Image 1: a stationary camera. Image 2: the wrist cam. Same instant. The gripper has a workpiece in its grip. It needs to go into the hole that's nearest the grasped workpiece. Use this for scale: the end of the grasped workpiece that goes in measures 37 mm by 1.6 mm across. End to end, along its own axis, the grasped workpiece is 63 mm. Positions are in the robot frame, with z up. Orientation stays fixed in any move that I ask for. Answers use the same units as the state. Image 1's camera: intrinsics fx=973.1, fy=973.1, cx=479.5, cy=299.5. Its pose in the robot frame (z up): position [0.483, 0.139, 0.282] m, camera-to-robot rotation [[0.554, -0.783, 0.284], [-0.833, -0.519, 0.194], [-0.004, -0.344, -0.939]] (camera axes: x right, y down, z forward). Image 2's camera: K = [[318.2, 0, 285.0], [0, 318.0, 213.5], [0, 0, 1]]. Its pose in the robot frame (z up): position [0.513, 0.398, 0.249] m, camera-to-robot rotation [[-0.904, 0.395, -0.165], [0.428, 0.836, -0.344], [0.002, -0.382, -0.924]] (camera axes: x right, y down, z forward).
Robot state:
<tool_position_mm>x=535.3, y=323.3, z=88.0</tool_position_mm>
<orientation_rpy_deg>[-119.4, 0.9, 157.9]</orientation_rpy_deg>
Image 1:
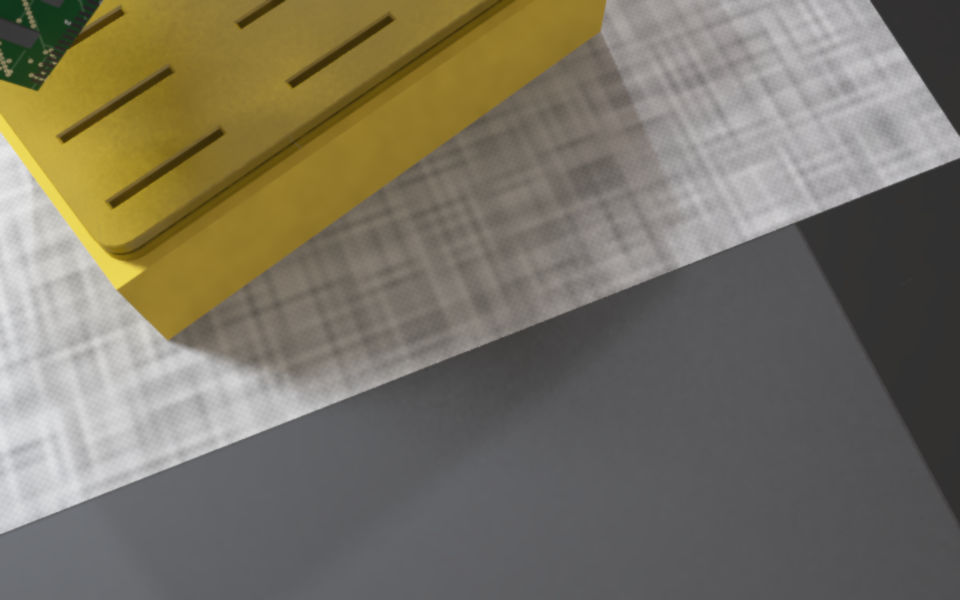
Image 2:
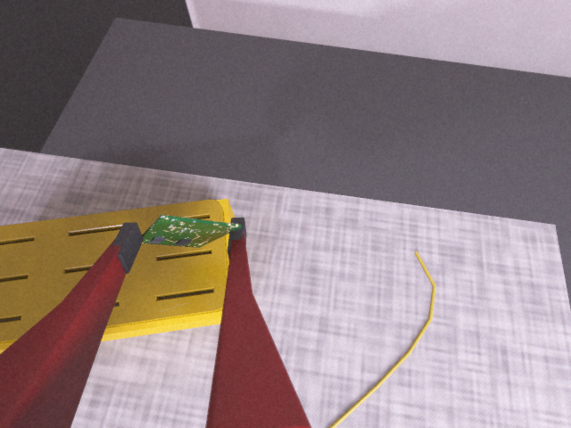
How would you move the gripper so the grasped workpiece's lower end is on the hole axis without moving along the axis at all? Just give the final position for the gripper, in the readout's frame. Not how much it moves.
x=534.7, y=321.9, z=88.0

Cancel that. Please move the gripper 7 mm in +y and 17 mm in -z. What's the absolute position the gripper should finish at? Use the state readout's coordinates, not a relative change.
x=535.3, y=330.3, z=71.0
